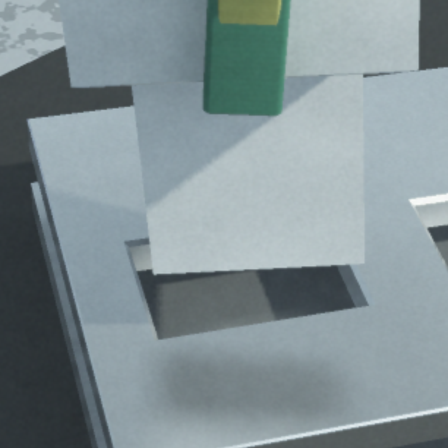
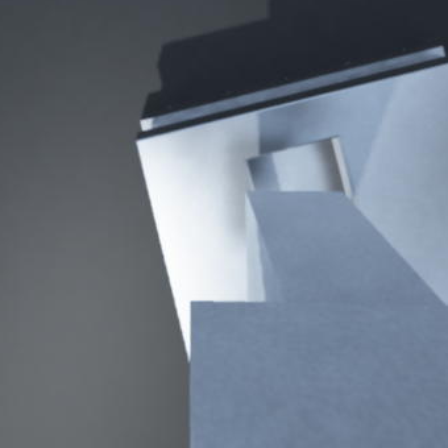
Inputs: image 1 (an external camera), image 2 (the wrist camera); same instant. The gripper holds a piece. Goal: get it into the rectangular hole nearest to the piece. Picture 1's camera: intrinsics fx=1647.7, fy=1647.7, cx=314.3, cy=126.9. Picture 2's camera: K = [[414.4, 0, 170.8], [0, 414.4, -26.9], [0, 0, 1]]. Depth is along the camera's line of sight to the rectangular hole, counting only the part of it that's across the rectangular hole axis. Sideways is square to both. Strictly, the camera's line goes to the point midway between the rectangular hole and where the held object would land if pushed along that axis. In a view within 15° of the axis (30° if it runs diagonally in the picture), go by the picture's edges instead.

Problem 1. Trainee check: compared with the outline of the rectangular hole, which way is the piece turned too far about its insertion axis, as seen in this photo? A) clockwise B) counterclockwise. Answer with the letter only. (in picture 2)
A
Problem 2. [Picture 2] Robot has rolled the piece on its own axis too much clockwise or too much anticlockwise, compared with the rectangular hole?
clockwise
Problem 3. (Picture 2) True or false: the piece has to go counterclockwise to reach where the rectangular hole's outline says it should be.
True.
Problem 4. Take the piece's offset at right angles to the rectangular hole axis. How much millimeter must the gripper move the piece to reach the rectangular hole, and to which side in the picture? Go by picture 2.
10.3 mm to the right
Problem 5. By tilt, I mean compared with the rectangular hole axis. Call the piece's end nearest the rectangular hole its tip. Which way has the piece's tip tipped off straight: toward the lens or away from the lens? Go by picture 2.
Away from the lens, by 5°.
